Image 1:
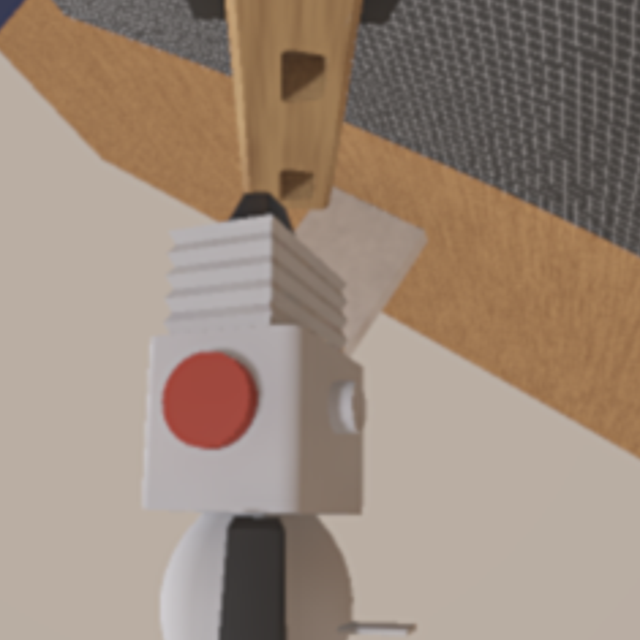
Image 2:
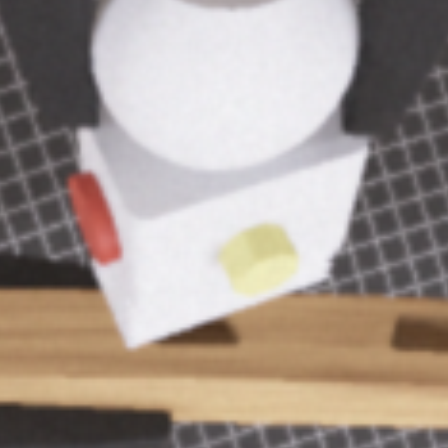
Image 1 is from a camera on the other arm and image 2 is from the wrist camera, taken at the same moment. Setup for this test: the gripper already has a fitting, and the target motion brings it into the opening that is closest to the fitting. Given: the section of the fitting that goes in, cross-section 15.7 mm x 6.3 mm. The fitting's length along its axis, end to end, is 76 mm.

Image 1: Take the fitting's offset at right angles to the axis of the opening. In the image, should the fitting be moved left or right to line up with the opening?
Right
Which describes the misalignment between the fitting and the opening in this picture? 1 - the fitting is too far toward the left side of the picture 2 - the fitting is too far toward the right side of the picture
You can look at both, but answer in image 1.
1
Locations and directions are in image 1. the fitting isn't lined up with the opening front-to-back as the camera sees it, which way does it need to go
forward, toward the camera
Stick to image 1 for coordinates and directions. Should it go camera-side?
Yes.
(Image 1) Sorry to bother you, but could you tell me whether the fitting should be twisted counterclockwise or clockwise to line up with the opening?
Clockwise
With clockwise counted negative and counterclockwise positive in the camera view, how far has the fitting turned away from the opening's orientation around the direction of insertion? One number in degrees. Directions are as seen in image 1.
+23°
